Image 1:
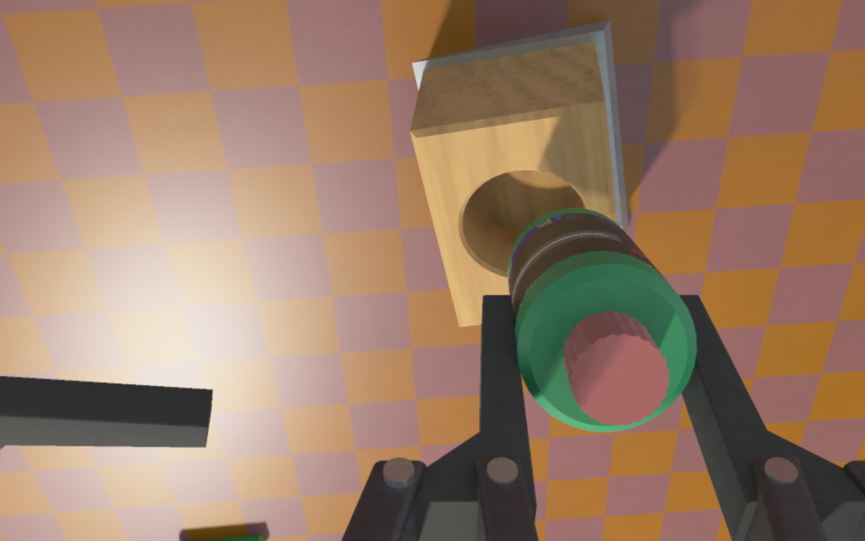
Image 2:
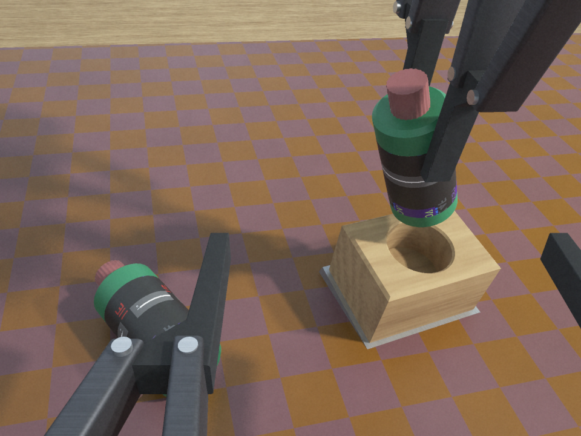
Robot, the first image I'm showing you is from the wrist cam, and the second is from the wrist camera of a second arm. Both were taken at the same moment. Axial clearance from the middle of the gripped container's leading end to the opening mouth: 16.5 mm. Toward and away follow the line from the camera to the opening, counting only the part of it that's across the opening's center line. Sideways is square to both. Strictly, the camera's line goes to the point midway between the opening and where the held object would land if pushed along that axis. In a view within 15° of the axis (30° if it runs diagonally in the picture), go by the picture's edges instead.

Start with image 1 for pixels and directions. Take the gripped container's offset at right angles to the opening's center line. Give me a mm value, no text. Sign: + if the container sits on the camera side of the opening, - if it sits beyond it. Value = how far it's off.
-1.7
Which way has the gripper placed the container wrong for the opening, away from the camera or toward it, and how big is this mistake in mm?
Away from the camera, 1.7 mm.
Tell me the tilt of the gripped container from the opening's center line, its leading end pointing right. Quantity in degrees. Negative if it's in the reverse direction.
-4
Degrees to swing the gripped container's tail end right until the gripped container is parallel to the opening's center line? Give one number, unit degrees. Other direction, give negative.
-4
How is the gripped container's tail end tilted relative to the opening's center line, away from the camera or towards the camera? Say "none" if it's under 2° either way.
towards
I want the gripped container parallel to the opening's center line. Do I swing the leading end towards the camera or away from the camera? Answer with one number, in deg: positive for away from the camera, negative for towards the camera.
-23
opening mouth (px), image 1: [524, 226]
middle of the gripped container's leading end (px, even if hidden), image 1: [571, 269]
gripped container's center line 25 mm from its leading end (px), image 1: [584, 299]
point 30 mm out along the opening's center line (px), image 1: [525, 302]
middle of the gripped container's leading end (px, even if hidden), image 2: [423, 204]
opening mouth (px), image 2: [420, 245]
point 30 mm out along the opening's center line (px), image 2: [441, 200]
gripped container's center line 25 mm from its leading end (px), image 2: [418, 166]
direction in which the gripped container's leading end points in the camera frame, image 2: [0.27, 0.62, 0.73]
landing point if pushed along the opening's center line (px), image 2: [413, 227]
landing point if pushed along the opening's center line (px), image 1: [568, 230]
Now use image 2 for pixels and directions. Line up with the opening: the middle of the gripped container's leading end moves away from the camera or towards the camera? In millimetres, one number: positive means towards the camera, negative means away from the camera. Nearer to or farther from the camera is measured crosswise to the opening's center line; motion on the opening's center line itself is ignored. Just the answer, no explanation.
9.0
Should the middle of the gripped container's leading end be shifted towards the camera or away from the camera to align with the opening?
towards
